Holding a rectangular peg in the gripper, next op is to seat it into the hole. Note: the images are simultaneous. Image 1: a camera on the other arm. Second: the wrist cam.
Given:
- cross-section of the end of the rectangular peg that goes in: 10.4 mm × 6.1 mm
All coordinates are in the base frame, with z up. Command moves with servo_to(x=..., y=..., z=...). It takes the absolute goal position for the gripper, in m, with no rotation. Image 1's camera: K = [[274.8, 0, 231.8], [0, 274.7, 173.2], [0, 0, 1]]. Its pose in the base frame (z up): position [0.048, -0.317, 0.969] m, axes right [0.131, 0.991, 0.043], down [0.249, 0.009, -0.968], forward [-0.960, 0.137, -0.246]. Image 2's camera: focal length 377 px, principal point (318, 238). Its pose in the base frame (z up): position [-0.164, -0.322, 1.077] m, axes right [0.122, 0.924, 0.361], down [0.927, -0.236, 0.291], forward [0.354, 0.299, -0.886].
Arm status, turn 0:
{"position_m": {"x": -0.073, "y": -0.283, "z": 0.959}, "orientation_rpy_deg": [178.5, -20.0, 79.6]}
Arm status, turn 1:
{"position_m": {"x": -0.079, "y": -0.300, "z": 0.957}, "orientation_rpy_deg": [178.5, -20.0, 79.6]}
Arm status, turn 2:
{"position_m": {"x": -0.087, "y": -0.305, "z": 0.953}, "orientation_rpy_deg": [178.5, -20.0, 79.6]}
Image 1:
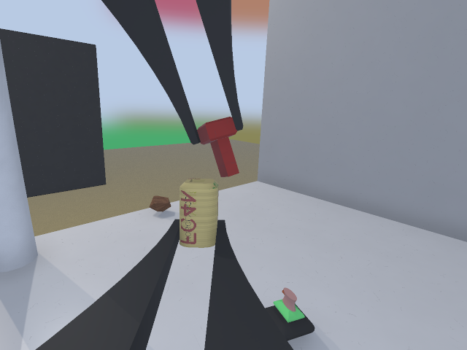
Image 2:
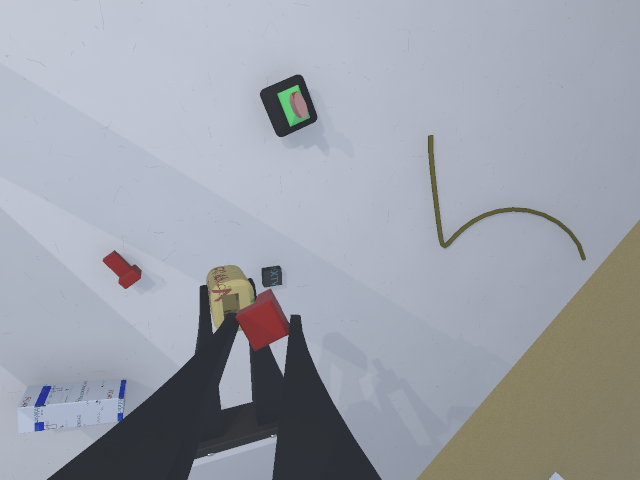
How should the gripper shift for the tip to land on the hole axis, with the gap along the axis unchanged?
servo_to(x=-0.088, y=-0.321, z=0.953)

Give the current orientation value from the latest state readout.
[178.5, -20.0, 79.6]

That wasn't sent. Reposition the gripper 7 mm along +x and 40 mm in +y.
servo_to(x=-0.080, y=-0.265, z=0.953)
